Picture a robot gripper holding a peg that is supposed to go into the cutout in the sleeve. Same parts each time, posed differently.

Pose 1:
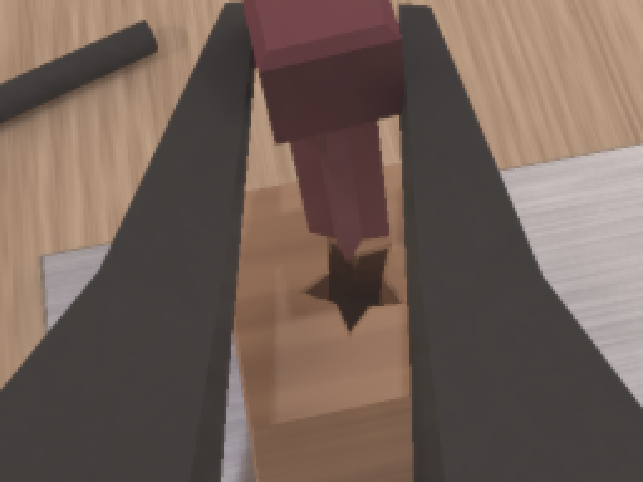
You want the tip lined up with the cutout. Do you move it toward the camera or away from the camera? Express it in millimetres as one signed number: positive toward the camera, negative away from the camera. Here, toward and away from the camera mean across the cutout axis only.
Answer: 2.9
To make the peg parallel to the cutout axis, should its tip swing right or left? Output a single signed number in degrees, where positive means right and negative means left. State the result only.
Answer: -5
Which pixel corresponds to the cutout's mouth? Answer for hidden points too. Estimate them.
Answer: (355, 282)
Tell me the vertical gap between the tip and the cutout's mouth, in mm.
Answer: 7.9

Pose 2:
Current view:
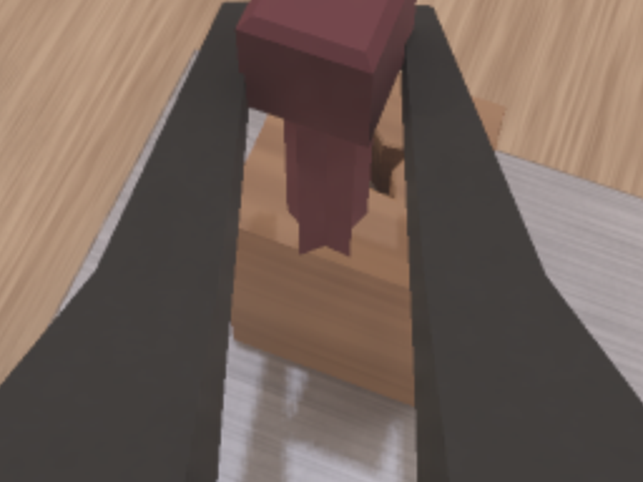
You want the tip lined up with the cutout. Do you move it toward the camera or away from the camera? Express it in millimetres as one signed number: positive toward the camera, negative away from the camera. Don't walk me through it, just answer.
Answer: -13.2
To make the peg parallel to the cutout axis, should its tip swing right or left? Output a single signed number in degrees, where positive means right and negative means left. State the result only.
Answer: 0
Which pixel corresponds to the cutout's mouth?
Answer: (367, 161)
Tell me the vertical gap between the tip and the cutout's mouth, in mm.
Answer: 10.9

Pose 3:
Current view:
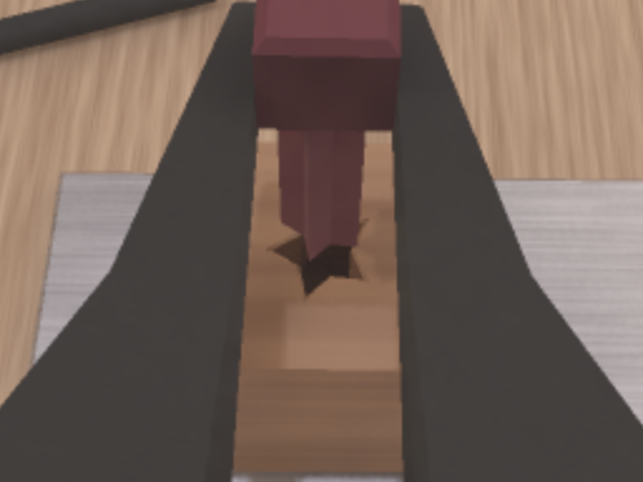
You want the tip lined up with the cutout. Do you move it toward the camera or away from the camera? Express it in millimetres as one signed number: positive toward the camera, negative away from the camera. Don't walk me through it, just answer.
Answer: 0.0
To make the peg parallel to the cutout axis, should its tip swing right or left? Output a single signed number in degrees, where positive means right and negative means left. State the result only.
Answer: 0
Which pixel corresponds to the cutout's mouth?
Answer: (322, 249)
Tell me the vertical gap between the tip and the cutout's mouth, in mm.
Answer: 6.1

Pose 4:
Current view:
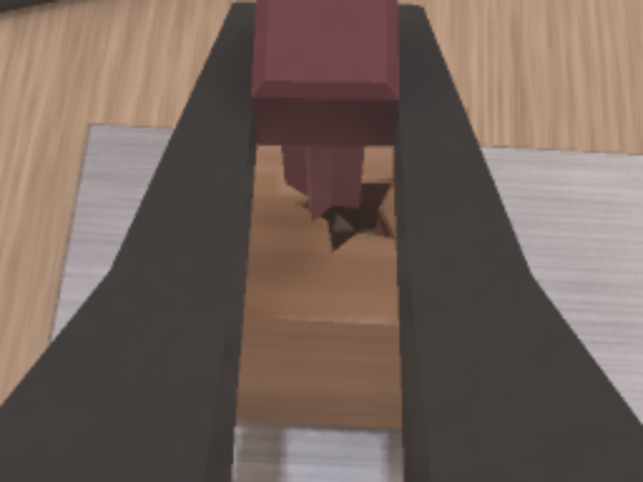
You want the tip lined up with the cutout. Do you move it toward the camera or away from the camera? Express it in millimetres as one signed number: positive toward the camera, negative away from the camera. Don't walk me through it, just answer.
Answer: 0.2
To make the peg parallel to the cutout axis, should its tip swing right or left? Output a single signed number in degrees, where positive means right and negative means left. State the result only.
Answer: -1
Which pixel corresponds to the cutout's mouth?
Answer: (351, 206)
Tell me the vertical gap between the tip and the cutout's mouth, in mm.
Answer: 4.3

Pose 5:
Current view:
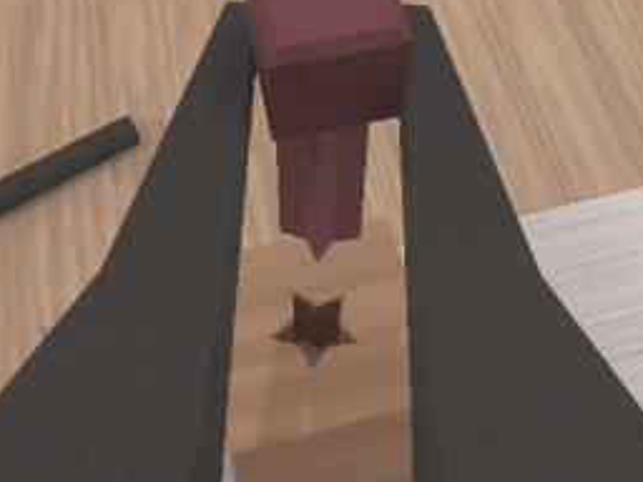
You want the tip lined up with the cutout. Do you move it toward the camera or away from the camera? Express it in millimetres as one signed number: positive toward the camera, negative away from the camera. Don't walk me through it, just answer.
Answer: -5.3
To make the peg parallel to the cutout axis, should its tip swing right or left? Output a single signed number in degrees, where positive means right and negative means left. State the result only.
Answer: 1
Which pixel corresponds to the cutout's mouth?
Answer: (315, 327)
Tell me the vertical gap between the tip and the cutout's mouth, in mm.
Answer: 34.8

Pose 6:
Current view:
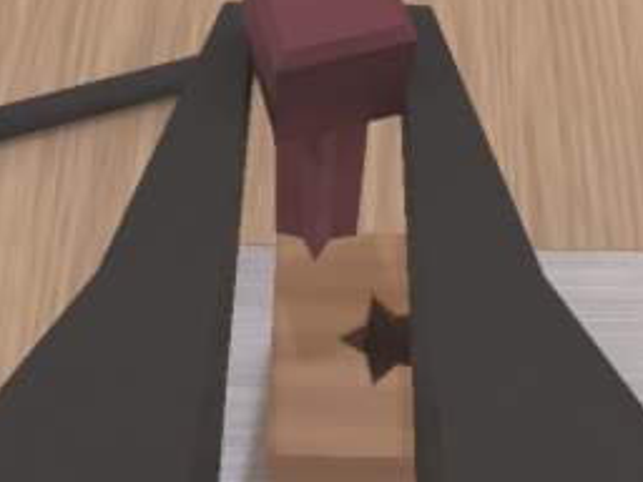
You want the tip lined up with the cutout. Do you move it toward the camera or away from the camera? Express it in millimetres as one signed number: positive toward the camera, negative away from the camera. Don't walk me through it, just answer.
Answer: 4.2
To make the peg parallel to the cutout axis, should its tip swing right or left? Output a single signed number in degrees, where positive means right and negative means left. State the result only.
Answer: 1
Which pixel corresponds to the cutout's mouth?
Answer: (387, 338)
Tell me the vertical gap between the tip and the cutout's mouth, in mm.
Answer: 19.6

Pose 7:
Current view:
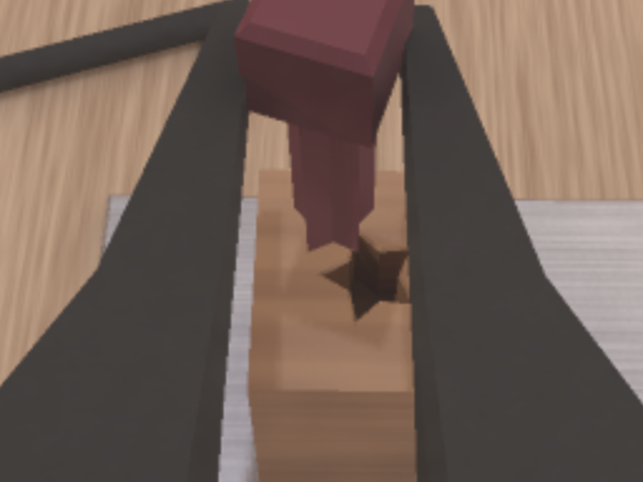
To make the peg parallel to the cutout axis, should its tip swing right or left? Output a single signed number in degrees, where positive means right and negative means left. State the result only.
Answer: -1
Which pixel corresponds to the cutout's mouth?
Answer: (371, 275)
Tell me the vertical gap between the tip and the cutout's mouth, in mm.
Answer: 13.3
